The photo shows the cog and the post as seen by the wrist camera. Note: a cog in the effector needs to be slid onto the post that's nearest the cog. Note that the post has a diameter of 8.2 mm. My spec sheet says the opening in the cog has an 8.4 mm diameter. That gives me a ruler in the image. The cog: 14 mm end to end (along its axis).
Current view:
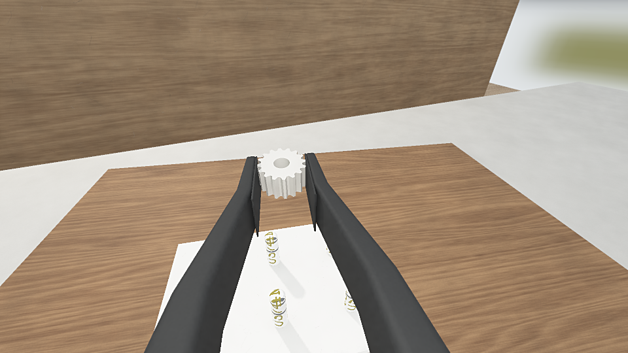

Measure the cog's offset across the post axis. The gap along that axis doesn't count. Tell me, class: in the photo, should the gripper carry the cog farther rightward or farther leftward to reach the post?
It should carry it farther leftward.

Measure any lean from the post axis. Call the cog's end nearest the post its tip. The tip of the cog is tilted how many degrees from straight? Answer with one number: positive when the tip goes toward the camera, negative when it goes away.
-10°
